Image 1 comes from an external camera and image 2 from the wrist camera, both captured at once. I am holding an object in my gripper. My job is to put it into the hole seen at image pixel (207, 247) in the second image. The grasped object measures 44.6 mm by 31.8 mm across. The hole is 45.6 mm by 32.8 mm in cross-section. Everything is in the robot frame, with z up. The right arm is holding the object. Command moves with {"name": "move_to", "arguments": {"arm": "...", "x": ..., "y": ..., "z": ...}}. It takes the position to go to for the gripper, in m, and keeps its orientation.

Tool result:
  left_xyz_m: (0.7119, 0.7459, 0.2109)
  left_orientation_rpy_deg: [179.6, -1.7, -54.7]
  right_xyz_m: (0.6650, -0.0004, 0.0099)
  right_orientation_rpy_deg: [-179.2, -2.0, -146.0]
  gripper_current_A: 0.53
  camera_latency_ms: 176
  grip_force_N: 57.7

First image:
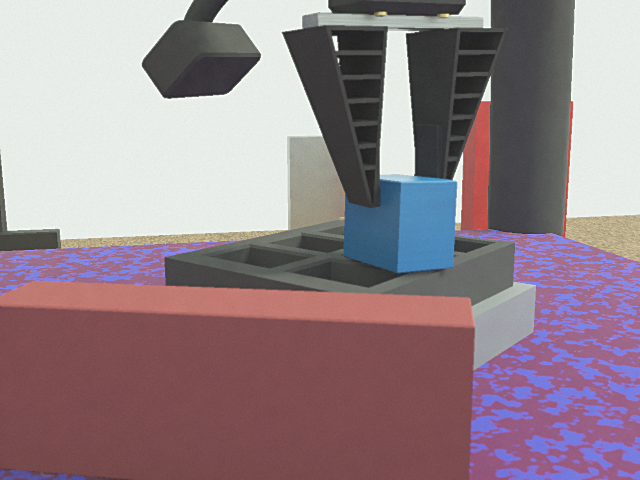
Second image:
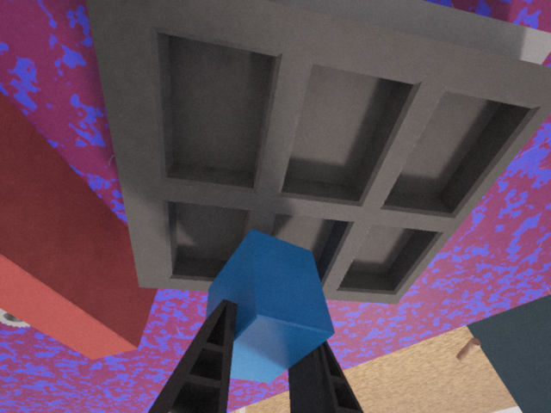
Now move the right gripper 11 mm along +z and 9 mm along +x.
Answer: {"name": "move_to", "arguments": {"arm": "right", "x": 0.6740, "y": -0.0004, "z": 0.0209}}
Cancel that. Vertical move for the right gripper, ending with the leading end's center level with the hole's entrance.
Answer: {"name": "move_to", "arguments": {"arm": "right", "x": 0.6650, "y": -0.0004, "z": 0.0087}}
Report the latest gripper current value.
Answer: 0.53 A
